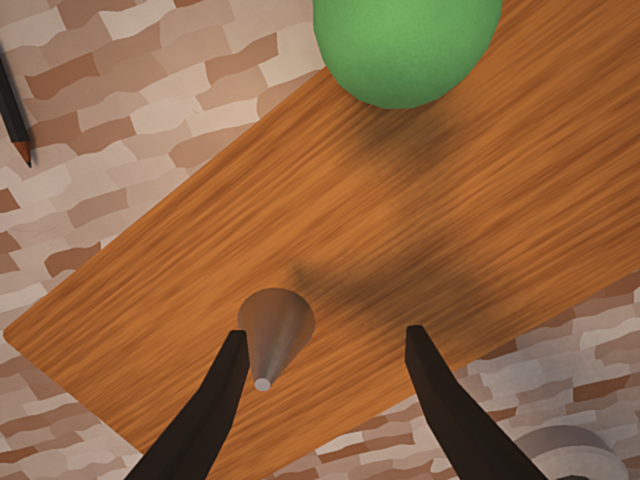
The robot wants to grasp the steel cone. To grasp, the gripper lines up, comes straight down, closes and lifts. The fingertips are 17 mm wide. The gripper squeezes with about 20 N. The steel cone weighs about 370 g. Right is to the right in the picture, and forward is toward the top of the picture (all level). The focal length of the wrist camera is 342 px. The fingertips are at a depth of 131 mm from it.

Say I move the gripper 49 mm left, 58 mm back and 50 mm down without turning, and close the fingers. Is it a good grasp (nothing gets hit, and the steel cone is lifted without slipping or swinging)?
No.
